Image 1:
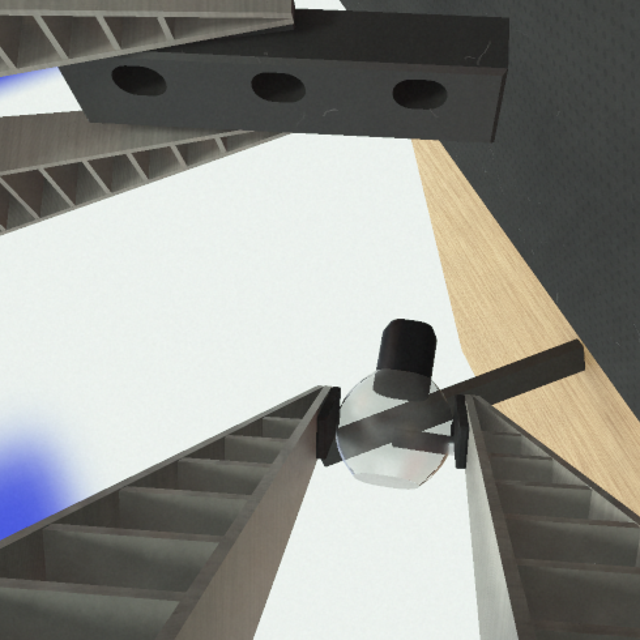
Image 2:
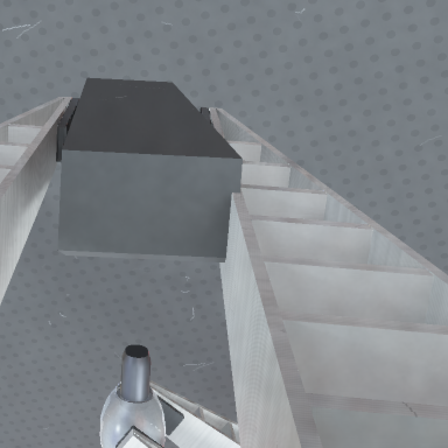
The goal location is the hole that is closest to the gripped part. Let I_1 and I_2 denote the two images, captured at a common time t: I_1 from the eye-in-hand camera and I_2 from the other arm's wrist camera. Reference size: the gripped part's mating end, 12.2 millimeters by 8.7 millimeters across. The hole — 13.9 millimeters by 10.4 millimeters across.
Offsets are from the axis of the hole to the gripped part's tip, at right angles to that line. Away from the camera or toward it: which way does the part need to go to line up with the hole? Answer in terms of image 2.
toward
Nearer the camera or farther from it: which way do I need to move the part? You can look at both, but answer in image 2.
Nearer the camera.
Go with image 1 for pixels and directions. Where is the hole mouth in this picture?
[419, 94]
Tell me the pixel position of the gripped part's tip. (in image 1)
[411, 326]
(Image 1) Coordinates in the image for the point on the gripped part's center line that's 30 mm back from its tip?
[390, 456]
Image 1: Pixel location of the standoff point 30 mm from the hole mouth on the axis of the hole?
[412, 196]
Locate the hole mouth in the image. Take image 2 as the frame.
[144, 145]
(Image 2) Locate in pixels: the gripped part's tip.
[136, 351]
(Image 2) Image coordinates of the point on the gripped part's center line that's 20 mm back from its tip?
[133, 414]
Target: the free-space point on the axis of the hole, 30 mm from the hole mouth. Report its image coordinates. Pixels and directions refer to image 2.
[138, 244]
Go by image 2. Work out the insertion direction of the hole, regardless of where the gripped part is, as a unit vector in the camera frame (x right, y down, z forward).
[0.05, -0.99, -0.13]
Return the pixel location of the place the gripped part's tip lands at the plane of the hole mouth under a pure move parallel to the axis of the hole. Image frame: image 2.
[149, 144]
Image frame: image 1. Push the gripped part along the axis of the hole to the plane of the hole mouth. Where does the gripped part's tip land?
[427, 91]
